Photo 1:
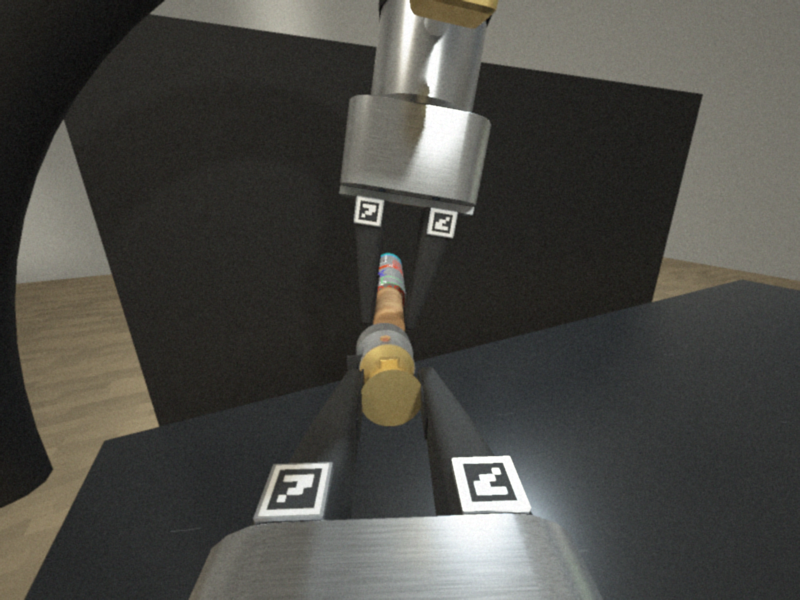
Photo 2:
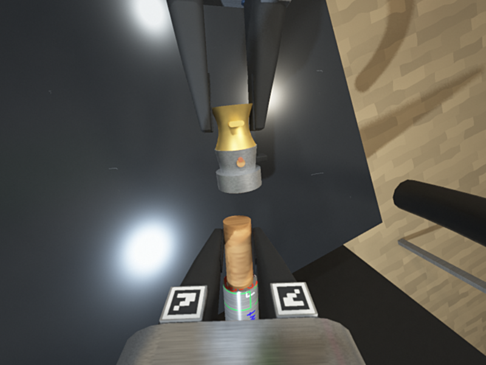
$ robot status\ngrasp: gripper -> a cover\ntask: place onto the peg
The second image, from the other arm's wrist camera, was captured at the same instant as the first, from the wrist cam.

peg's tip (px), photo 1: [388, 328]
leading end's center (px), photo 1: [383, 347]
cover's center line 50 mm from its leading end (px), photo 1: [390, 390]
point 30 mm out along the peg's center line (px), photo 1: [389, 351]
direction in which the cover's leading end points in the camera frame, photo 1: [-0.12, -0.27, 0.96]
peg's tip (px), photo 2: [236, 220]
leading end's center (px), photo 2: [239, 185]
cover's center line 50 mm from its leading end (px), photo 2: [232, 117]
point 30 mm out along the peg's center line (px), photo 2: [235, 183]
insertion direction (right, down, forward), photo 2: [0.04, 0.98, 0.19]
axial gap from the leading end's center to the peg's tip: 28 mm
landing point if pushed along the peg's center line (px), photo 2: [241, 220]
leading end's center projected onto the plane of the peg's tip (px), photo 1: [383, 326]

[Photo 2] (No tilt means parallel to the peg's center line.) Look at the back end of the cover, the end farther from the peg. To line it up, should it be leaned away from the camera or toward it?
Away

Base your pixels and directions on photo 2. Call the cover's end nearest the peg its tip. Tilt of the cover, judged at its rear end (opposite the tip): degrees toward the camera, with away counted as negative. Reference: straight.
7°

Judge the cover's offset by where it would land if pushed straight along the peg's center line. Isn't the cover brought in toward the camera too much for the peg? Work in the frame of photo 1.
Yes
